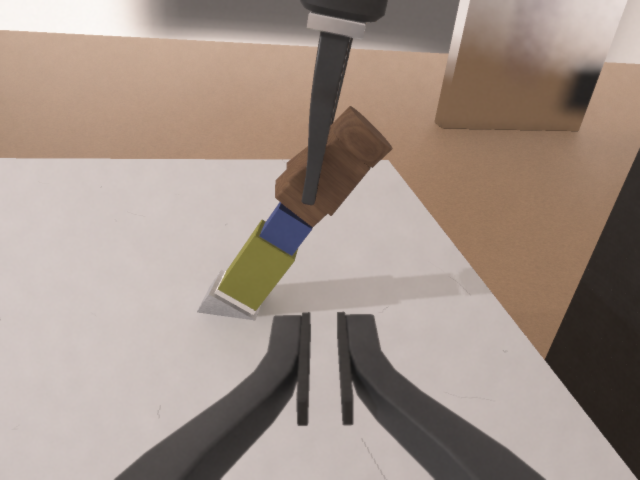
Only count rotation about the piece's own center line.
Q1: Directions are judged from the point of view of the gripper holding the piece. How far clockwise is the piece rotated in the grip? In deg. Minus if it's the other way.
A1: -8
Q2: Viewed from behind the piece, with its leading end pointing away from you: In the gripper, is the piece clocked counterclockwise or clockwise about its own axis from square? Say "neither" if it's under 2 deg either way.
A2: Counterclockwise
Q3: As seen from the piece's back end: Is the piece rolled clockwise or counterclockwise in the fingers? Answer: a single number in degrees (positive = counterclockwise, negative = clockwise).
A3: 8
